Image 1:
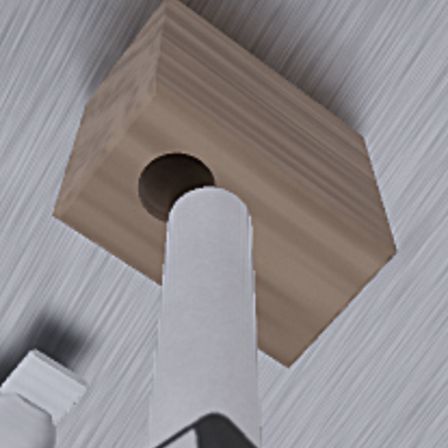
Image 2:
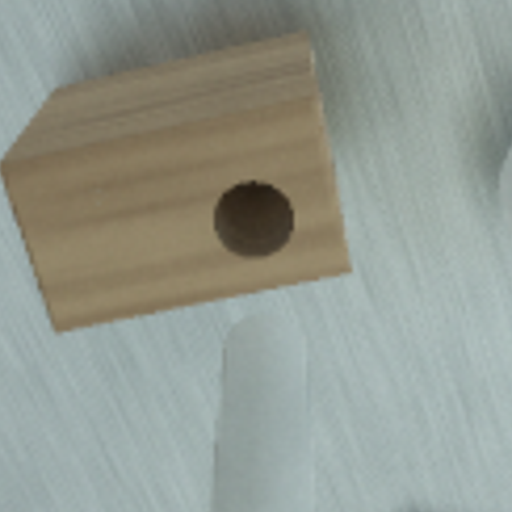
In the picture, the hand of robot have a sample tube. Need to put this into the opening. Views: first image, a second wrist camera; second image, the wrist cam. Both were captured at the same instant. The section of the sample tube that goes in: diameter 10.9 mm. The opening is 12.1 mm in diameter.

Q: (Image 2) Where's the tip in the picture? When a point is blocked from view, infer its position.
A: [264, 348]
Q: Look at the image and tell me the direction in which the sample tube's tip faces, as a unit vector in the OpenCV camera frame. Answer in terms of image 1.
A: [0.00, -0.46, 0.89]
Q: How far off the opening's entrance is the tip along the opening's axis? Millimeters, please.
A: 25.8 mm
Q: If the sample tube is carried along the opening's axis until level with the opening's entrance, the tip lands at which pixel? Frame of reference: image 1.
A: [211, 146]
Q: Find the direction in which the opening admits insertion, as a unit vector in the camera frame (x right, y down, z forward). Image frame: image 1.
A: [0.00, -0.46, 0.89]
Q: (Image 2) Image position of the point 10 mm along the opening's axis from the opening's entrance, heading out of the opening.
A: [252, 244]
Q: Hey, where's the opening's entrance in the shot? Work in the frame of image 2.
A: [253, 220]
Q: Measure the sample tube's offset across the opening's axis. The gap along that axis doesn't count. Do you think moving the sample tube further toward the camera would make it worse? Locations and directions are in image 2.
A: No
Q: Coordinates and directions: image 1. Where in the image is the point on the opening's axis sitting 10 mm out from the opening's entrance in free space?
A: [174, 217]
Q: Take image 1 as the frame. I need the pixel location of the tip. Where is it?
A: [209, 221]
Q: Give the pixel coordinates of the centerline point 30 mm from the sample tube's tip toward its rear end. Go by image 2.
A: [263, 468]
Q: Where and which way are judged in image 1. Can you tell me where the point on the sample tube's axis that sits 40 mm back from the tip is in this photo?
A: [205, 397]
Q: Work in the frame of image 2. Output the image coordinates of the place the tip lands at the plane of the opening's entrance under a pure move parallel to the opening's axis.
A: [266, 274]
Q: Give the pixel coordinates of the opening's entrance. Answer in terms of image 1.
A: [177, 189]
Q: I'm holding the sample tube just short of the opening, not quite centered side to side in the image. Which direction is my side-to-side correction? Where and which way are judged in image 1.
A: Leftward.
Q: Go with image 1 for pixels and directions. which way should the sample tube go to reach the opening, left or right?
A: left
